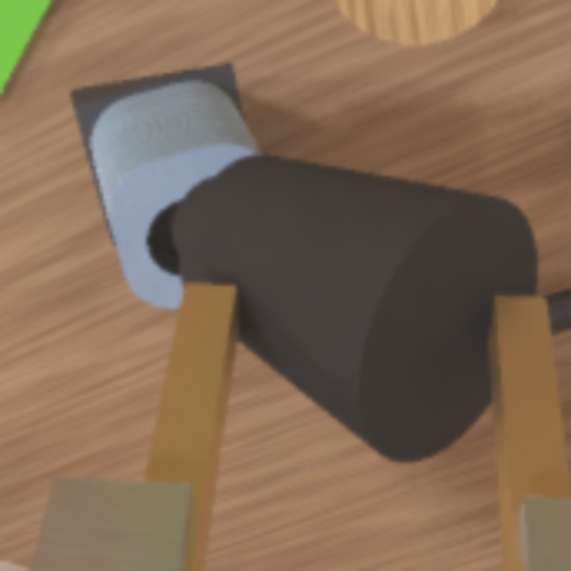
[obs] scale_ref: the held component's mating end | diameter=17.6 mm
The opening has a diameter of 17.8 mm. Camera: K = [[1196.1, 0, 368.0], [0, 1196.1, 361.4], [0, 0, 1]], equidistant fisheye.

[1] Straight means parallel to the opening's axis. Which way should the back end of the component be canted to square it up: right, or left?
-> It should be canted left.

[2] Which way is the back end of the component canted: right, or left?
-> It's canted right.

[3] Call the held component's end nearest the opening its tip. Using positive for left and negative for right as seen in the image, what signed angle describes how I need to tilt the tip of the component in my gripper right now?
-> -29°

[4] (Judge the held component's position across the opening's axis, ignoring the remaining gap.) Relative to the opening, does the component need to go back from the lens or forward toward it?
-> Back from the lens, 12.9 mm.

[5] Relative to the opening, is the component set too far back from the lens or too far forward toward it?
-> Too far forward toward the lens, 12.9 mm.

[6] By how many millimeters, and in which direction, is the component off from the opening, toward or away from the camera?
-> 12.9 mm toward the camera
